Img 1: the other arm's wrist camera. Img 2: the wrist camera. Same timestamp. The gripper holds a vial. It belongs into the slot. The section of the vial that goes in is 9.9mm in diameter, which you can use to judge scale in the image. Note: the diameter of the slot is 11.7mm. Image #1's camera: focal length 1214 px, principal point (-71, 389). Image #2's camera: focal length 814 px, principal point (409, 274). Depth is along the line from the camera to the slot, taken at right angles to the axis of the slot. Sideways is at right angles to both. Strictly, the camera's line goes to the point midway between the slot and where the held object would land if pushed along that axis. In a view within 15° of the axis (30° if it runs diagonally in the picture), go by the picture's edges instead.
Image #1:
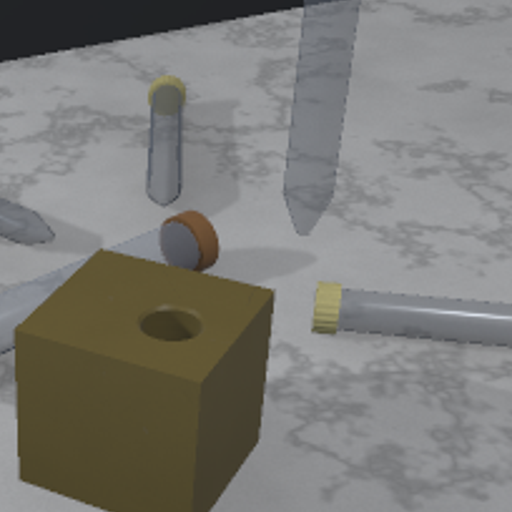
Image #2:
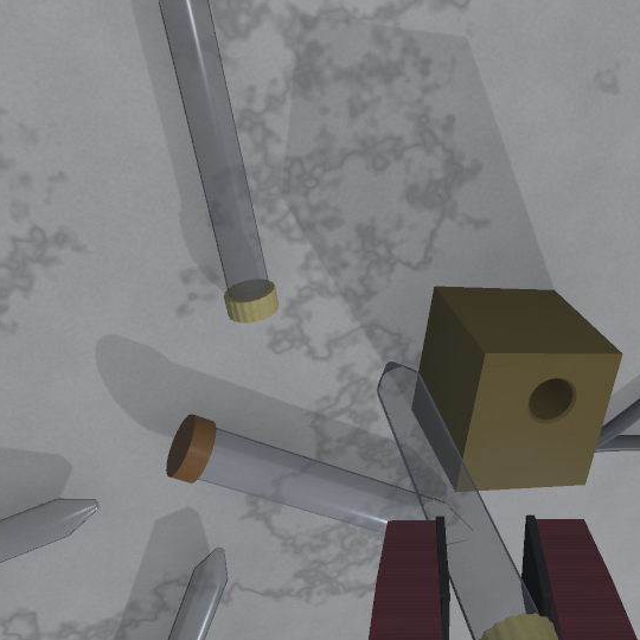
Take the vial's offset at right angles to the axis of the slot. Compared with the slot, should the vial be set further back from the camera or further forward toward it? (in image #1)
Further forward
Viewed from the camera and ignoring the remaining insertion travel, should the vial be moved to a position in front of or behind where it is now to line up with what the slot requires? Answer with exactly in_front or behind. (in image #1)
in_front
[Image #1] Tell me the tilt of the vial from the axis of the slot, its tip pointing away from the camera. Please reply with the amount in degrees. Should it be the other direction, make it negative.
-3
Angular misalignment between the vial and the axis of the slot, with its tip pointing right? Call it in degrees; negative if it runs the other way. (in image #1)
0
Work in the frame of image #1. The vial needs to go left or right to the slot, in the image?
Left
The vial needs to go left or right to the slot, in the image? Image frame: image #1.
Left
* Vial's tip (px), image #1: (302, 233)
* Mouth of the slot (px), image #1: (171, 322)
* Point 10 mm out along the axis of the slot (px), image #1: (173, 277)
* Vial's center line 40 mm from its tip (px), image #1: (326, 44)
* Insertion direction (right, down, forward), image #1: [0.07, 0.82, 0.57]
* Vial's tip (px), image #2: (390, 366)
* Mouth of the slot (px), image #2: (552, 400)
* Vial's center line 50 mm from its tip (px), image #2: (458, 518)
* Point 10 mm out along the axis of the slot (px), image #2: (571, 423)
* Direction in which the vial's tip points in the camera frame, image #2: [-0.24, -0.40, 0.88]
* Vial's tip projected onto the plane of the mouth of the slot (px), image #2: (389, 363)
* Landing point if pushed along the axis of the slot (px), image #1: (302, 238)
